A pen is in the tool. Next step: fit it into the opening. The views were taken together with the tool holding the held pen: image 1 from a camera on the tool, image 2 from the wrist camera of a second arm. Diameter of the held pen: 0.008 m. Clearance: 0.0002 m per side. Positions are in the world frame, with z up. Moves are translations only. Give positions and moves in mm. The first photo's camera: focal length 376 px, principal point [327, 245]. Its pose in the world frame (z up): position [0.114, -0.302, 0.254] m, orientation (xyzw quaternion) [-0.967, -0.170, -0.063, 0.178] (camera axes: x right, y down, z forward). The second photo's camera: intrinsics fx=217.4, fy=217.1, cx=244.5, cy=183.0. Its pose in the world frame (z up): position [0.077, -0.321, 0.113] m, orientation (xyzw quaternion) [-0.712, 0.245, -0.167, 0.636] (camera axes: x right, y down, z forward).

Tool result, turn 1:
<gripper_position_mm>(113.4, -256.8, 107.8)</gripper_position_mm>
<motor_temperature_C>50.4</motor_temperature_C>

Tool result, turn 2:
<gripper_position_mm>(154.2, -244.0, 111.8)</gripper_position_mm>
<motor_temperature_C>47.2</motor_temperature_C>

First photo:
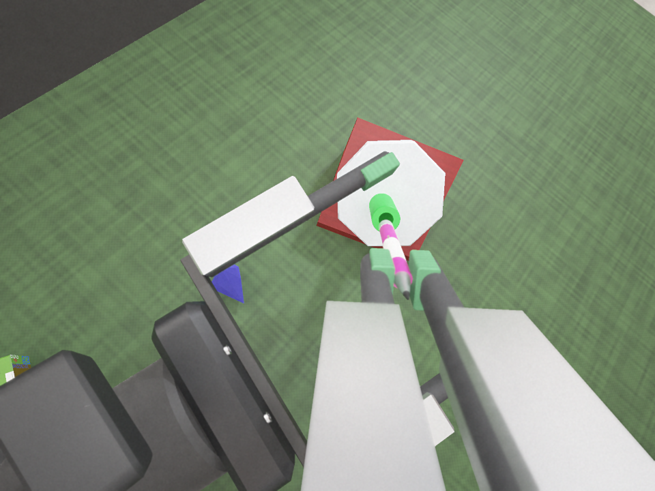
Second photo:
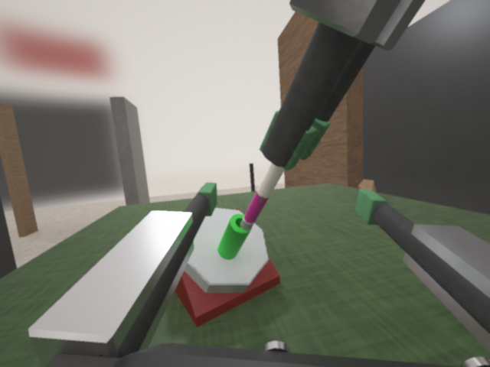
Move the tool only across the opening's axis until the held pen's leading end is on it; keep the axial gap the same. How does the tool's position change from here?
(-1.2, 2.8, 2.4)
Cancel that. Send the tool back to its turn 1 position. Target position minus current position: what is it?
(-40.8, -12.8, -4.0)
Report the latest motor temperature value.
47.2 C
